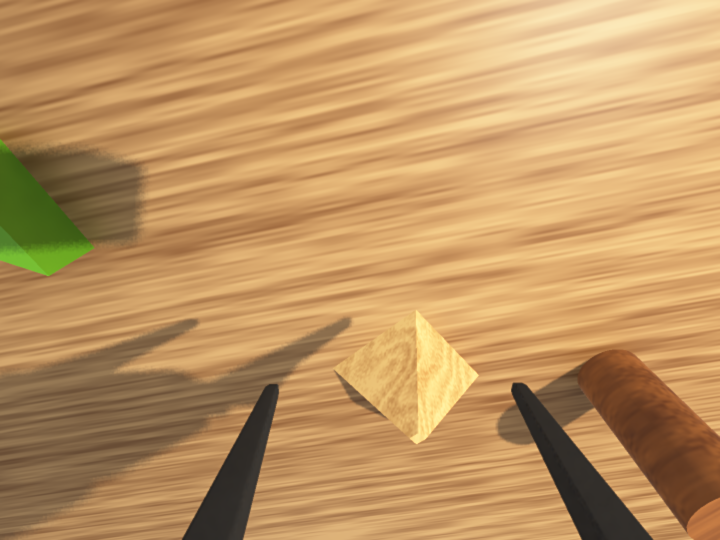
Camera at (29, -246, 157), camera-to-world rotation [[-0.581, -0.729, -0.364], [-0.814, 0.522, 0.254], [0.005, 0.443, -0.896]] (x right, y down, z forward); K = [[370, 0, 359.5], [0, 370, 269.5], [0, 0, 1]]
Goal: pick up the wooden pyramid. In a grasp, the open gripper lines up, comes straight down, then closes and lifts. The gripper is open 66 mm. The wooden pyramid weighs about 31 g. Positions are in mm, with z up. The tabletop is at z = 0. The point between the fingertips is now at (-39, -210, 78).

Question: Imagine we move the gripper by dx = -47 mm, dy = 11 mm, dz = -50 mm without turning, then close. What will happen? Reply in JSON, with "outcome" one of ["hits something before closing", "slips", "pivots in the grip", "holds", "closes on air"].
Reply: {"outcome": "closes on air"}

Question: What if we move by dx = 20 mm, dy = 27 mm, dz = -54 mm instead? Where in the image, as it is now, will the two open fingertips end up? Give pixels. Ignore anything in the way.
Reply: (222, 293) and (381, 291)

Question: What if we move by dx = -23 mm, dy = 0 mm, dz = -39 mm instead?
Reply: (335, 351) and (499, 350)
